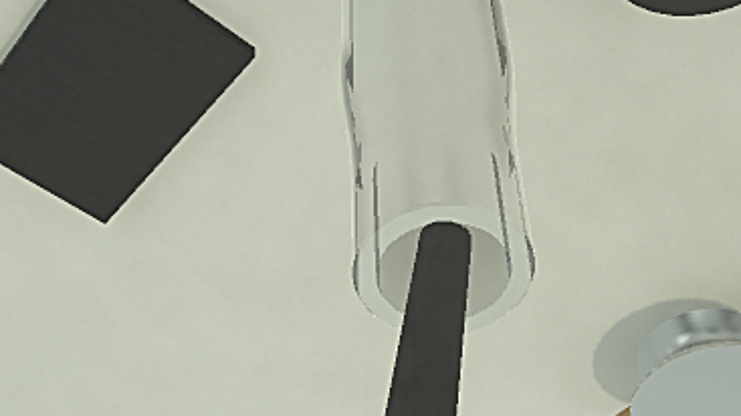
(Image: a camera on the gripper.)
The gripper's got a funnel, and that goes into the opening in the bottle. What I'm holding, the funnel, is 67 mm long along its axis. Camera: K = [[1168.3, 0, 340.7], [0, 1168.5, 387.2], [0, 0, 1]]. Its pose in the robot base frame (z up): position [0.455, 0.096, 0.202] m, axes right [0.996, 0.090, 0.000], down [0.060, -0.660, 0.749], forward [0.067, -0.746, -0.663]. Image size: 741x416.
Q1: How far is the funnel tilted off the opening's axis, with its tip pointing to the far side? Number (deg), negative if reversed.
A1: -6

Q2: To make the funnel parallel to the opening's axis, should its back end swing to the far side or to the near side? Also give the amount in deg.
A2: Near side, 6°

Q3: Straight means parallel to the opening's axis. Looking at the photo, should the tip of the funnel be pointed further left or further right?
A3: It should be pointed further left.

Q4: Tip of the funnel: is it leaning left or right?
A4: Right.

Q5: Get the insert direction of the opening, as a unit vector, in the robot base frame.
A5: [0.00, 0.00, -1.00]

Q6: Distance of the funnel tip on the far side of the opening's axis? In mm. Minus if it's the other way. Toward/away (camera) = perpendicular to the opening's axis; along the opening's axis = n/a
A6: -13

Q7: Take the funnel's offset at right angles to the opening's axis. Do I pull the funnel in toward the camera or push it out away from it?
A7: Push it out away from the camera, 13 mm.

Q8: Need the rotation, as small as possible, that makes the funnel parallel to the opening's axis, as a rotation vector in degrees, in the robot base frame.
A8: [-8, 8, 0]

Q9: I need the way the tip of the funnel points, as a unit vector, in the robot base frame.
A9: [0.14, 0.13, -0.98]

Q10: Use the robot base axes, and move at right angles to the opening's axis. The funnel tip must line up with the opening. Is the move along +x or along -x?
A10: +x

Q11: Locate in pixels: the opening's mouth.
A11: x=443, y=274

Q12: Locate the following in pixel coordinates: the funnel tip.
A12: x=445, y=238

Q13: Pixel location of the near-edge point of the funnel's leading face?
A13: x=443, y=220

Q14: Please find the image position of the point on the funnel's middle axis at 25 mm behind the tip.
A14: x=421, y=412

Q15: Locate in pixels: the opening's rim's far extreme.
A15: x=447, y=321

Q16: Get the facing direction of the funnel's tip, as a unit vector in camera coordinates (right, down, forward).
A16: [0.15, -0.81, 0.56]

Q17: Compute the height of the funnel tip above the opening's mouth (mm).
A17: 8 mm

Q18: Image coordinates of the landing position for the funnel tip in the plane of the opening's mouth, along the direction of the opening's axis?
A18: x=442, y=197
